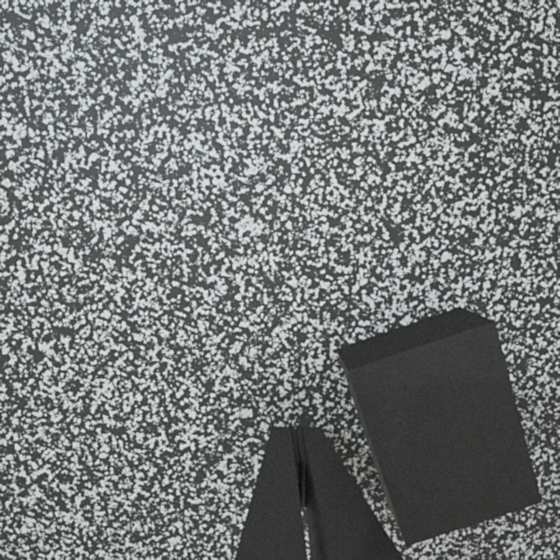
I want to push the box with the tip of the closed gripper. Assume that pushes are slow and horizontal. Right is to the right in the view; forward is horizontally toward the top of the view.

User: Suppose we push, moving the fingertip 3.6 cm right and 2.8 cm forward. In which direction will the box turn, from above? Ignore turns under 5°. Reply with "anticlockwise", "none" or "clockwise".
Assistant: clockwise
